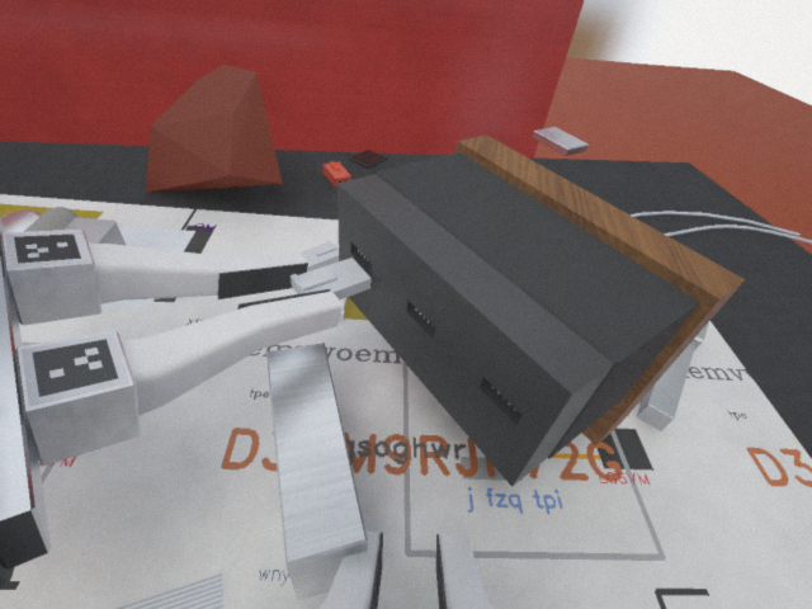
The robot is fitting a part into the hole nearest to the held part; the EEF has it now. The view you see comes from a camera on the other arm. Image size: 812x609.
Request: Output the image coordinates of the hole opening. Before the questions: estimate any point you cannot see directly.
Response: (361, 258)
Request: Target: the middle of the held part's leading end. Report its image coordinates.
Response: (361, 272)
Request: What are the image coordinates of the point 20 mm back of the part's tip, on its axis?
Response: (309, 290)
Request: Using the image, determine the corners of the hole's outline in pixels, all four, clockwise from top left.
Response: (350, 241), (372, 263), (371, 275), (350, 253)
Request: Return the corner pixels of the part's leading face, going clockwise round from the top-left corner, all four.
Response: (352, 257), (371, 278), (371, 288), (352, 267)
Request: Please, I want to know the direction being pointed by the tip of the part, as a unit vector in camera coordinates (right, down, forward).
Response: [0.81, -0.34, 0.47]
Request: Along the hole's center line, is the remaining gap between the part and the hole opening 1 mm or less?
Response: yes
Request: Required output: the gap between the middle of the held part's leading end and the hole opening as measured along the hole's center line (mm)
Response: 0.4 mm
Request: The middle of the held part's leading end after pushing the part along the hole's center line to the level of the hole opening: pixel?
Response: (362, 272)
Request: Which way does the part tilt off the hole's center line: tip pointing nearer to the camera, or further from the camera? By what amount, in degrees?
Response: nearer, 1 deg
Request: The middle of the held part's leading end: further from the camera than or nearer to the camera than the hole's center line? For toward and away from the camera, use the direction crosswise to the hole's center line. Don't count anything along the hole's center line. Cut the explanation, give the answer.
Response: further
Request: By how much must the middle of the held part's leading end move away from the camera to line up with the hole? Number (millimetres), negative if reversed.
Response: -2.5
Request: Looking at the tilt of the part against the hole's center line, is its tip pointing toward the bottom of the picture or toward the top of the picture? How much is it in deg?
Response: down, 1 deg
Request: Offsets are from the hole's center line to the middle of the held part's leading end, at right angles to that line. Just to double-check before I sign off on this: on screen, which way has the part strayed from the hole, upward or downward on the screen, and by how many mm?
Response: Downward, 4.8 mm
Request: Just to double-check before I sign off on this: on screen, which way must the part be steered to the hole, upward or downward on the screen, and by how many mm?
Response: Upward, 4.8 mm
